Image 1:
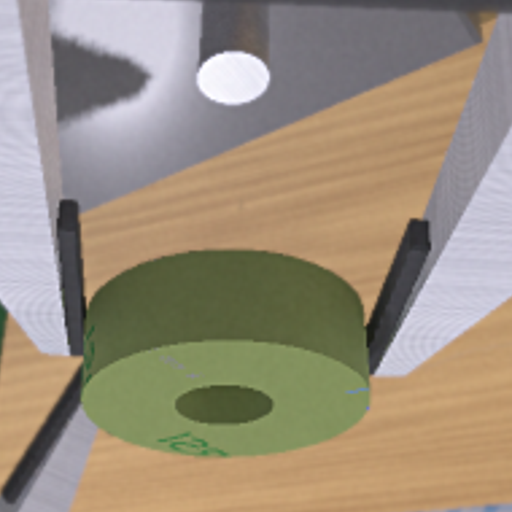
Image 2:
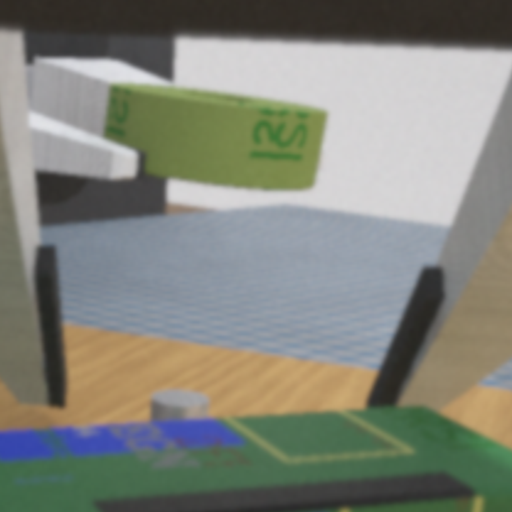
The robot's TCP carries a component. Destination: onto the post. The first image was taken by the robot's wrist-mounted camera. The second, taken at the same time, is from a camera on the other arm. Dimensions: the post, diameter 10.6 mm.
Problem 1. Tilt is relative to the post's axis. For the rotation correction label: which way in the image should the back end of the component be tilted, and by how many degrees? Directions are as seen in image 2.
Left, 5°
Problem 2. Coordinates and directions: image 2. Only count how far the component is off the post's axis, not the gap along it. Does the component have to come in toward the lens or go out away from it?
out
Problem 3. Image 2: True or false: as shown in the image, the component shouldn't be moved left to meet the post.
False
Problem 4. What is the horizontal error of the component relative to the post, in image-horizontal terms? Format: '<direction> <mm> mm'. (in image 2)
right 2.0 mm
